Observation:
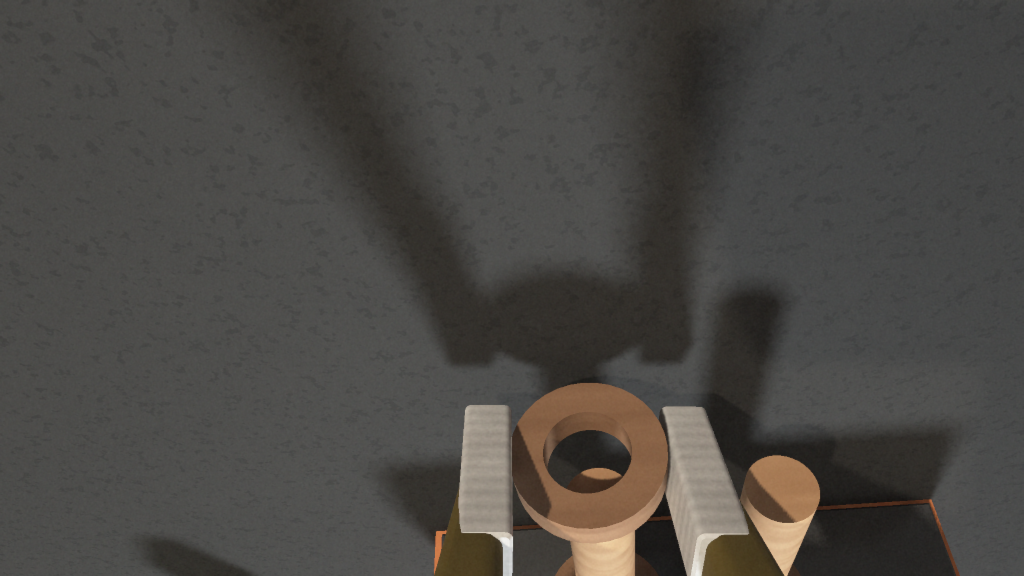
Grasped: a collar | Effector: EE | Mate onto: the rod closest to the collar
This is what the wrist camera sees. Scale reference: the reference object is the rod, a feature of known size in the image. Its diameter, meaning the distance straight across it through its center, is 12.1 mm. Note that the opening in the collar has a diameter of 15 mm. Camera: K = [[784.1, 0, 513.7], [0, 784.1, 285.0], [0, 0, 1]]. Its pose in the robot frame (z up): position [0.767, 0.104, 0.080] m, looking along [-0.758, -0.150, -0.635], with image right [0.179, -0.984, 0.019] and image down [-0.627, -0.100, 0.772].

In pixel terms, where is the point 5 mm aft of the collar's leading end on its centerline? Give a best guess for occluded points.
x=587, y=455
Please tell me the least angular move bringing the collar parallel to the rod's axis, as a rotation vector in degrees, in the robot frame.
[0, 1, -2]
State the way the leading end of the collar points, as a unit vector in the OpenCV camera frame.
[0.15, 0.61, 0.78]
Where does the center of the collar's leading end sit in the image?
x=590, y=468
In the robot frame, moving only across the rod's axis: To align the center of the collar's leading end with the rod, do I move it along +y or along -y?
-y
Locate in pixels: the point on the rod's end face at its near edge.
x=602, y=535
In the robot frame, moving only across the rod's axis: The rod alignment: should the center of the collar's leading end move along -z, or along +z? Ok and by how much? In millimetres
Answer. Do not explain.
5.8 mm +z
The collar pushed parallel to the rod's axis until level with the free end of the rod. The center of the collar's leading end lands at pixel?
x=590, y=470
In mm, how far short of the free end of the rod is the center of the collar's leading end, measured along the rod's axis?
0.6 mm
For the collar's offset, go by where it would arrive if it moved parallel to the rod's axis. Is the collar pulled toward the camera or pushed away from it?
pushed
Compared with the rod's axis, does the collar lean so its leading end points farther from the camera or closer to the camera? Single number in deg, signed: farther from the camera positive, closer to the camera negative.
1
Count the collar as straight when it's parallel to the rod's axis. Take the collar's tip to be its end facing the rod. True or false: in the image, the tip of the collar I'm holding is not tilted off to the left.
True
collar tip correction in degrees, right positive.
-2
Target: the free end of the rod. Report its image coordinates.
x=599, y=500
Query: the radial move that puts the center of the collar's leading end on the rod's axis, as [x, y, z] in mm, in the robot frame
[0.3, -1.0, 5.8]
